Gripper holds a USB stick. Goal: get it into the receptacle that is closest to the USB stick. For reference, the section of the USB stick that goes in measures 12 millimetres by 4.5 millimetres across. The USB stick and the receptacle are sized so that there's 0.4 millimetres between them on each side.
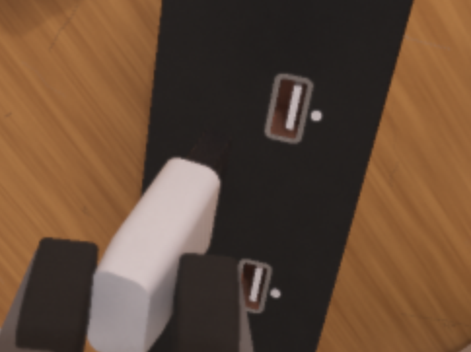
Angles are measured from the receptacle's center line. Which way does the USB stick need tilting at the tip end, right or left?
Left
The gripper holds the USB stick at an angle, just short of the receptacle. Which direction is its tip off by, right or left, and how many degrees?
Right, 7.6 degrees
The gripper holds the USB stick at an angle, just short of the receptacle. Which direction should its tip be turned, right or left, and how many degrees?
Left, 7.6 degrees
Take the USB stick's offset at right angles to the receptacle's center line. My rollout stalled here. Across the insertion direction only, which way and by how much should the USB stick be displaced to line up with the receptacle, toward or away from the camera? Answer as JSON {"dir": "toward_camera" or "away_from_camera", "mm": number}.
{"dir": "away_from_camera", "mm": 1.9}
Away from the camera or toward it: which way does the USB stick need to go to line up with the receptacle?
away
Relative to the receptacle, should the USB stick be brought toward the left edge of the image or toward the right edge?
It should be brought toward the right edge.
